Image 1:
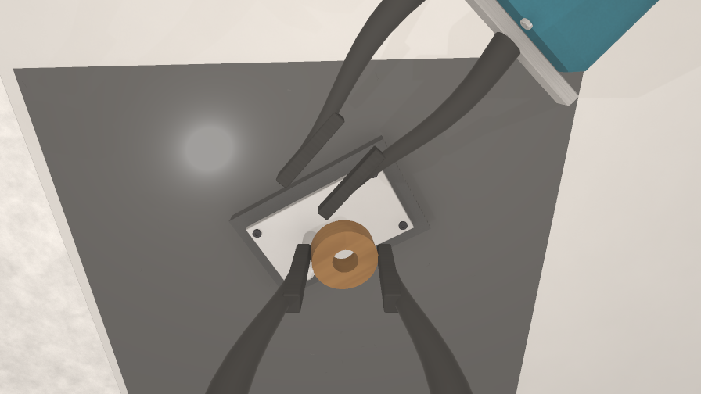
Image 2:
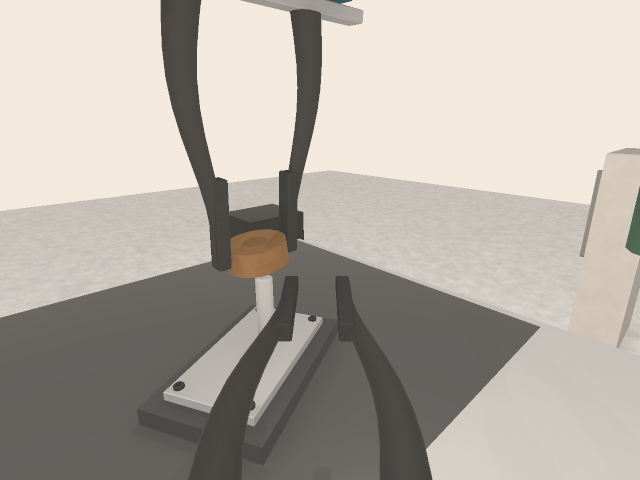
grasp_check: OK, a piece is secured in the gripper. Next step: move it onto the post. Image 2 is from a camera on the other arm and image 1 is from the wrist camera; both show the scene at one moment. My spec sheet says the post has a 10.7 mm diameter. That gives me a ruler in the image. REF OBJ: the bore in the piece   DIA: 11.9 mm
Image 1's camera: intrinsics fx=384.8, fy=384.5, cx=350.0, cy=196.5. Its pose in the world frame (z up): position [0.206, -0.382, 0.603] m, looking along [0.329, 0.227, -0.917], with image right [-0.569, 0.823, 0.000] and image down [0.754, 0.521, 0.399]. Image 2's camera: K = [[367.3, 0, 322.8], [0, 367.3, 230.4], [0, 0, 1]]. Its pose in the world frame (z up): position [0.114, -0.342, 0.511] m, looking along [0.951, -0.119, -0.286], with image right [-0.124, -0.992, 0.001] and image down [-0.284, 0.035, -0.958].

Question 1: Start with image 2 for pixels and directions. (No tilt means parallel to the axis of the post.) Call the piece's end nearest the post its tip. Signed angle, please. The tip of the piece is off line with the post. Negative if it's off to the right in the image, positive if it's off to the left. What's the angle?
-7°

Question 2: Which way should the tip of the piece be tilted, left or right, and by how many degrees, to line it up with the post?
Left, 7 degrees

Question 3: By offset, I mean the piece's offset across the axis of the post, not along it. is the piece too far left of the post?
yes

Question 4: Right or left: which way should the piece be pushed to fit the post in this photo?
It should be pushed to the right.

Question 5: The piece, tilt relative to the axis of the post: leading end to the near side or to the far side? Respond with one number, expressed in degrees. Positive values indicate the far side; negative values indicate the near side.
5

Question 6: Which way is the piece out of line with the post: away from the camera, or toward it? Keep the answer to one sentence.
It is out of line toward the camera.
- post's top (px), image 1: (304, 274)
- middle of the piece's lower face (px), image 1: (342, 248)
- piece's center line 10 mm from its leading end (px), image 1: (344, 259)
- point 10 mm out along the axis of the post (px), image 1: (302, 284)
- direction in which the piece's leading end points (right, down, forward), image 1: [-0.14, -0.39, 0.91]
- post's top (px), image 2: (263, 276)
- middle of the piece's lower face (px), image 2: (258, 263)
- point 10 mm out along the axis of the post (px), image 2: (262, 261)
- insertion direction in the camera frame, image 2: [0.00, 0.96, 0.29]
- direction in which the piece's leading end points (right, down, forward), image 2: [0.10, 0.92, 0.38]
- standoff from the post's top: 24.2 mm
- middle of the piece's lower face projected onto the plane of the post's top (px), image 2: (261, 306)
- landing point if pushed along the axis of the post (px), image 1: (343, 224)
